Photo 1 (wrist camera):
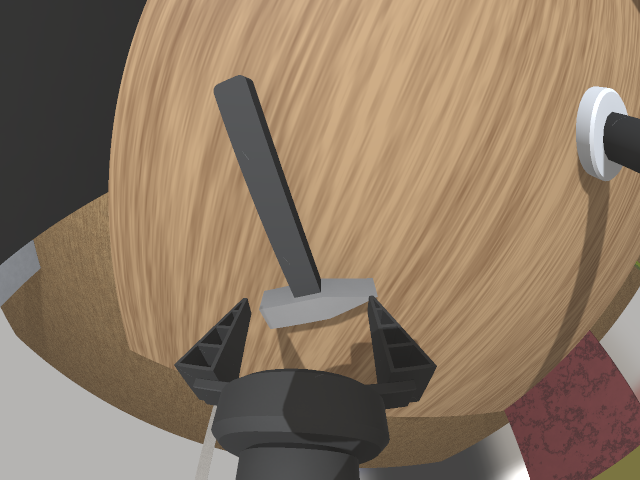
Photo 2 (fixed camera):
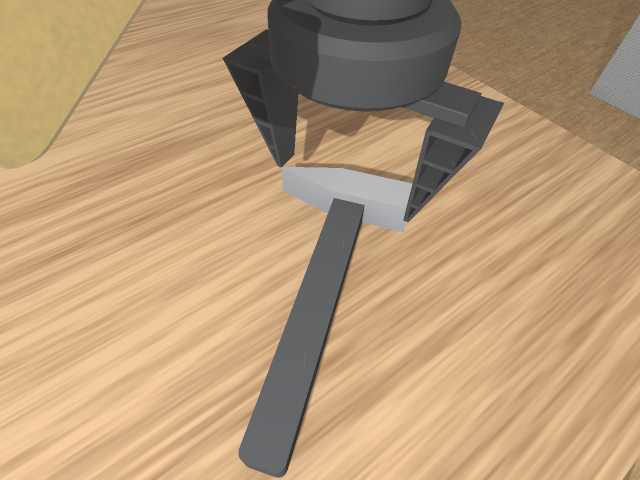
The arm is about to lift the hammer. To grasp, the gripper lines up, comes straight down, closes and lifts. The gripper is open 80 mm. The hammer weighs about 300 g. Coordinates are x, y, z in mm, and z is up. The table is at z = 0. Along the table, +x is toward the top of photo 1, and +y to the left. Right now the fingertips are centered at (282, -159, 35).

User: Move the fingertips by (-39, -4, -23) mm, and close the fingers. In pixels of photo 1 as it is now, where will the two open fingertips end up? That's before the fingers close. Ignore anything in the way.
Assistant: (267, 321) and (363, 319)

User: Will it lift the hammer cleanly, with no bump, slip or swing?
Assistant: No.
